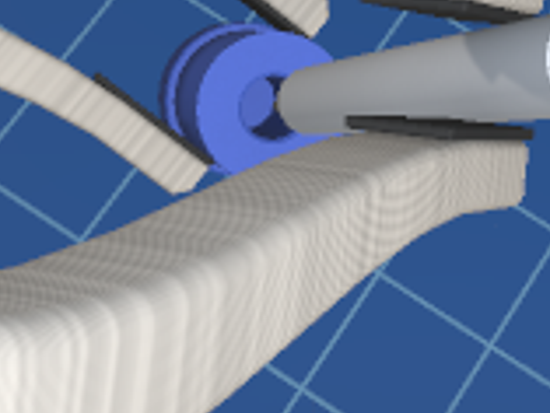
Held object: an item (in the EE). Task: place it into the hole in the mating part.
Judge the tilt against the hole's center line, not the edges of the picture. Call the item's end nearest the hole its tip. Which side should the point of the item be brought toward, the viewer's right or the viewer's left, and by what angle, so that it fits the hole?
The viewer's right, 4.1°

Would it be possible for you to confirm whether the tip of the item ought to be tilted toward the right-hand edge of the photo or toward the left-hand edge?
It ought to be tilted toward the right-hand edge.

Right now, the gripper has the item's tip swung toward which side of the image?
Left

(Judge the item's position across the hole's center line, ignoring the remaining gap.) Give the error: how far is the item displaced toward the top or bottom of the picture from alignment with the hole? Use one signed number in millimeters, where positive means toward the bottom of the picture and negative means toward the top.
-1 mm

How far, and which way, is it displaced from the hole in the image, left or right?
2 mm left

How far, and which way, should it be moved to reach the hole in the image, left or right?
2 mm right

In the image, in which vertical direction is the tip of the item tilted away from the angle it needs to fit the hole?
Down

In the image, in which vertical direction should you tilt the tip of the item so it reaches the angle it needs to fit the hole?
Up
